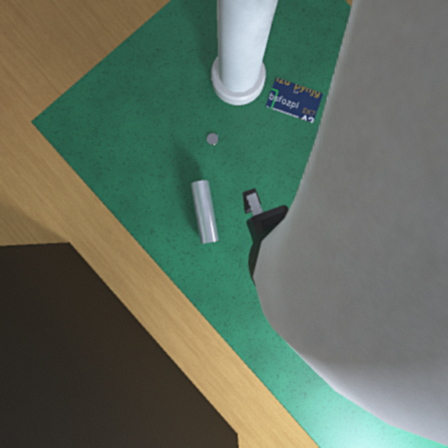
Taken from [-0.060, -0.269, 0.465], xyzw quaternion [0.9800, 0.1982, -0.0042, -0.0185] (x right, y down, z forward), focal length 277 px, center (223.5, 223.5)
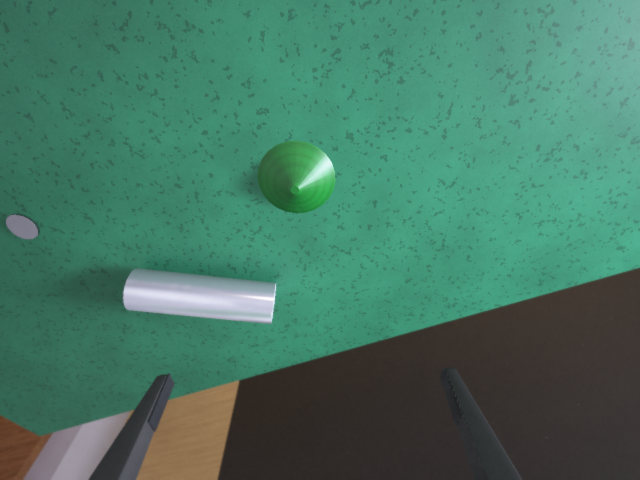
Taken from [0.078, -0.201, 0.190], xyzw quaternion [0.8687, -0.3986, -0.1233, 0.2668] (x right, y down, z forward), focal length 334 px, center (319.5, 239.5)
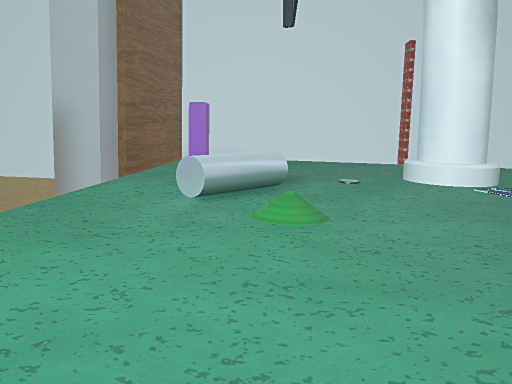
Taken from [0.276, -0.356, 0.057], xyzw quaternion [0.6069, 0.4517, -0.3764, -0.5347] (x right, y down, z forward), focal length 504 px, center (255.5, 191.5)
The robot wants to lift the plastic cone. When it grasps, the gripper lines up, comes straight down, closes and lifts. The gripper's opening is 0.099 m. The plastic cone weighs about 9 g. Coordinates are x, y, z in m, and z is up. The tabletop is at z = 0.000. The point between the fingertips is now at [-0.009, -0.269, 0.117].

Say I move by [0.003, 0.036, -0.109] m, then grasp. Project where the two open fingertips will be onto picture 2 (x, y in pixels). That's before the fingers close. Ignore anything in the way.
[186, 188] and [352, 182]

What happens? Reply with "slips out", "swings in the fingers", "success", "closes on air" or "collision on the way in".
slips out

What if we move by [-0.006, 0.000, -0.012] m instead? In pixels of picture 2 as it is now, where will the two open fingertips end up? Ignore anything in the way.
[176, 359] and [420, 353]

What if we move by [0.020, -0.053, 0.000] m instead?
[315, 407] and [564, 402]

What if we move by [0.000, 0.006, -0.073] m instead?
[212, 253] and [394, 247]

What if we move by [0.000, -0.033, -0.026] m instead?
[256, 354] and [468, 349]

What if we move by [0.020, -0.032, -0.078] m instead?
[289, 260] and [463, 255]

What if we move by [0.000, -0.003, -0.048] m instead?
[213, 293] and [415, 287]
